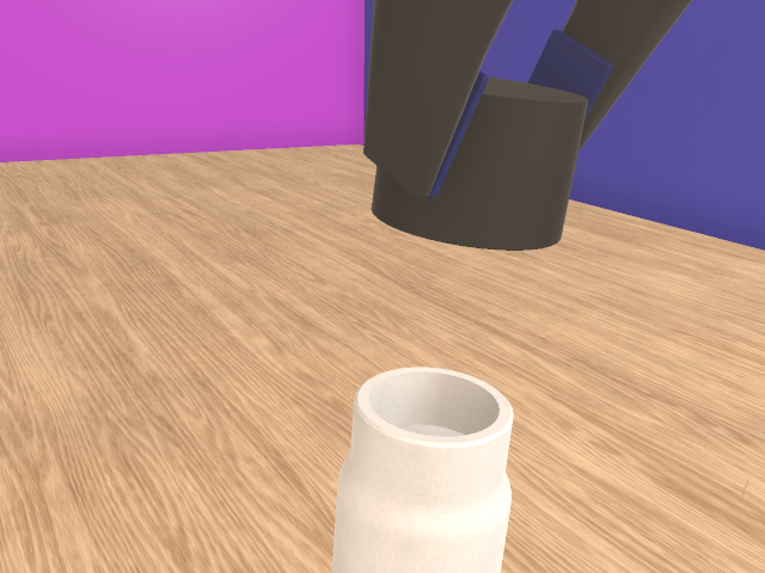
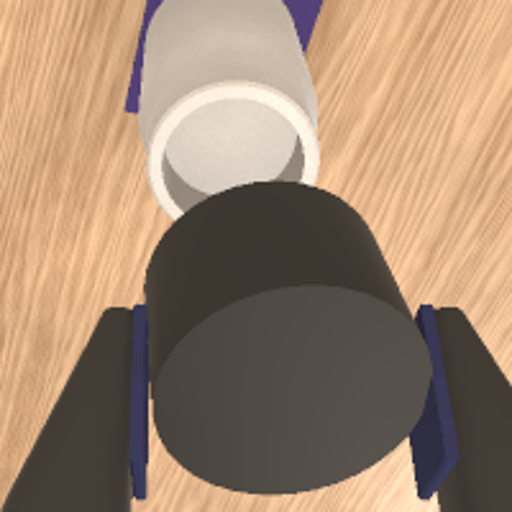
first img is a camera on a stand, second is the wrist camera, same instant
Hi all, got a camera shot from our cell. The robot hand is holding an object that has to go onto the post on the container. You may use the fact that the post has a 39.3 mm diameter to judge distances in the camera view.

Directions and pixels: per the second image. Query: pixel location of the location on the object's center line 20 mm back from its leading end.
(280, 356)

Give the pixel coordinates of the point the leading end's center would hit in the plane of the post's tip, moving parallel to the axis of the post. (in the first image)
(444, 399)

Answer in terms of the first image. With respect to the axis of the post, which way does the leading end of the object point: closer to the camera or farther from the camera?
Closer

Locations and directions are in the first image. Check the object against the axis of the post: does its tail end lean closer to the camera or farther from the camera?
Farther

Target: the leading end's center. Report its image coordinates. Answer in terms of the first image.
(465, 221)

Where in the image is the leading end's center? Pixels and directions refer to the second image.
(262, 287)

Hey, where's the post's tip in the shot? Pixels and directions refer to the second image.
(232, 167)

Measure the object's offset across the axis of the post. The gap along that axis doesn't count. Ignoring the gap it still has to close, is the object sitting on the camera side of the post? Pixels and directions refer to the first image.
No

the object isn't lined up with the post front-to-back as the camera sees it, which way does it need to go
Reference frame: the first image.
forward, toward the camera

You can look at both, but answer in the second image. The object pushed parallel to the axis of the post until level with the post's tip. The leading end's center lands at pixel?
(246, 170)

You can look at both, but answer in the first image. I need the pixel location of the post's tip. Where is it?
(434, 402)

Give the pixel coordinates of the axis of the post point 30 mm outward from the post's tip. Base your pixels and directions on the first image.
(446, 289)

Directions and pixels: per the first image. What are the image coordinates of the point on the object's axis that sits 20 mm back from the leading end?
(479, 135)
